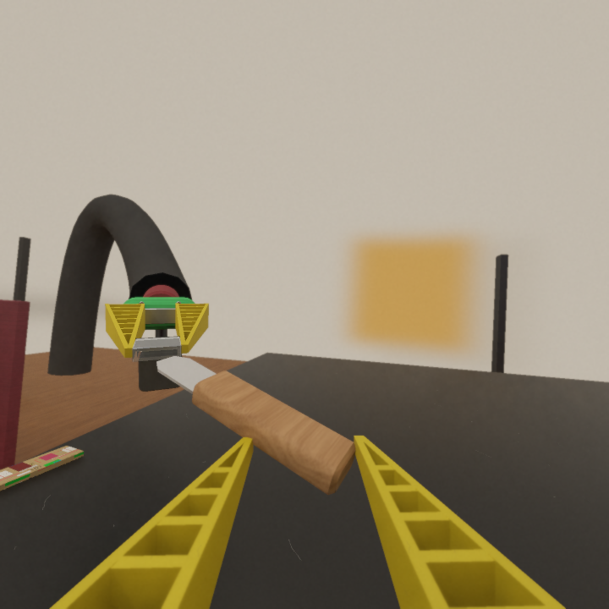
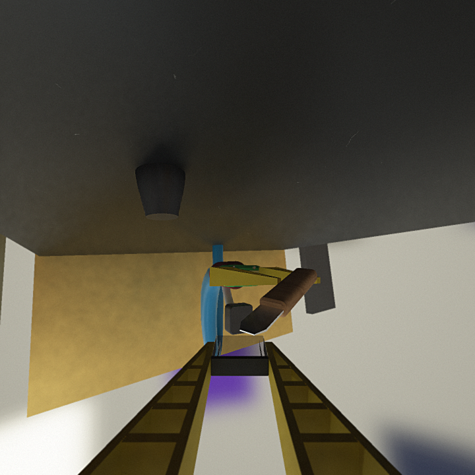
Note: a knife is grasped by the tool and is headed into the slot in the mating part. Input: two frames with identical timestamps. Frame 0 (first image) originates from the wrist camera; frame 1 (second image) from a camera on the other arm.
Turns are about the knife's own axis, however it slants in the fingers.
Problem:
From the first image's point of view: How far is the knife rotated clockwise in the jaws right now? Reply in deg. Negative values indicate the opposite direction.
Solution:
23
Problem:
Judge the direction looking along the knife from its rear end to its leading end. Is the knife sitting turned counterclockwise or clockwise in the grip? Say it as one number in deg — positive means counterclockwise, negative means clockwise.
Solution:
-23
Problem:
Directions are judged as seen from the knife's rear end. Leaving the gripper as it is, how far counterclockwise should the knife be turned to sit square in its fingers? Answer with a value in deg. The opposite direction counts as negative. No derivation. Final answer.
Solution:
23
